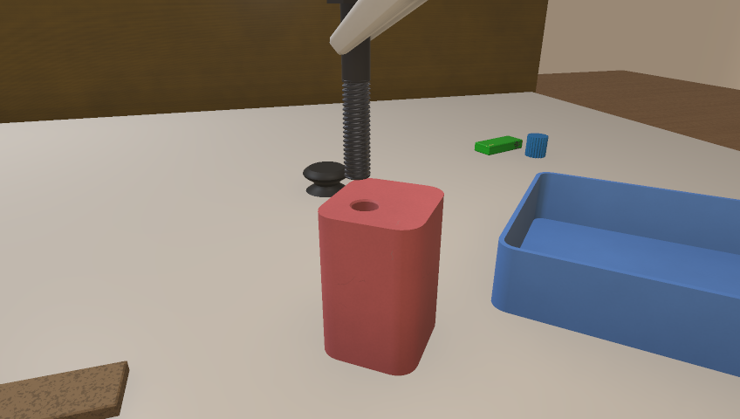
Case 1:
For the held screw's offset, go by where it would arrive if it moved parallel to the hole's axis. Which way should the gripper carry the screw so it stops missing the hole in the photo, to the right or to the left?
It should carry it to the right.

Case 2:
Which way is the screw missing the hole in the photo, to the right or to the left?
It's missing it to the left.
